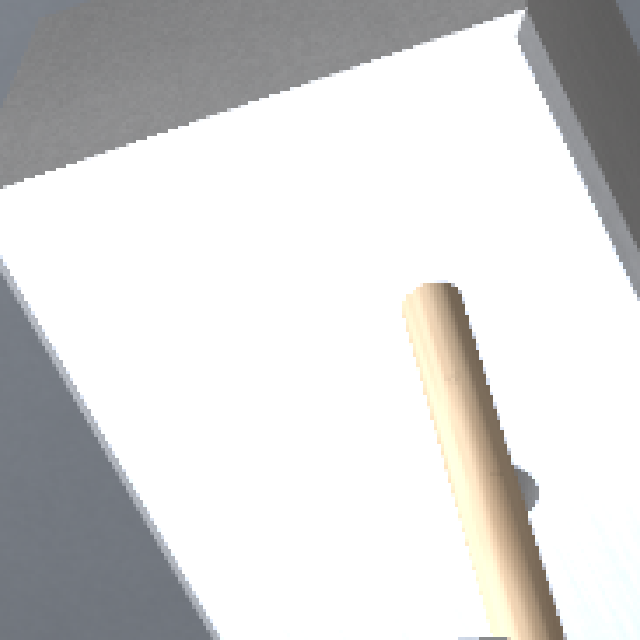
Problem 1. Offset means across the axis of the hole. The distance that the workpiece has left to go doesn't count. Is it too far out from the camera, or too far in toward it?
Too far in toward the camera, 15.1 mm.

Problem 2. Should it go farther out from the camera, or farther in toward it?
Farther out from the camera, 15.1 mm.

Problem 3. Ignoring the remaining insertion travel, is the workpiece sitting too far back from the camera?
No.

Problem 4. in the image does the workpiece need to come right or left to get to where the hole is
right

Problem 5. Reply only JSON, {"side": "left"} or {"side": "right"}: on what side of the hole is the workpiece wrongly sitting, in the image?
{"side": "left"}

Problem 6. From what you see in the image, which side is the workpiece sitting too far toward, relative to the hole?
The left

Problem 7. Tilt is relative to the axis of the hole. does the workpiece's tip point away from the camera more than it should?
no

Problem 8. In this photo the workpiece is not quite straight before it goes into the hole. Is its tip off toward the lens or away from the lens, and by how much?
Toward the lens, 12°

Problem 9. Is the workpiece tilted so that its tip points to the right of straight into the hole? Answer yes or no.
no

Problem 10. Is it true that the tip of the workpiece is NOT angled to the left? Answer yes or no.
no

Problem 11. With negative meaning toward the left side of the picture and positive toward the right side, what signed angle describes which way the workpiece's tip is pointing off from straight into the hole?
-18°
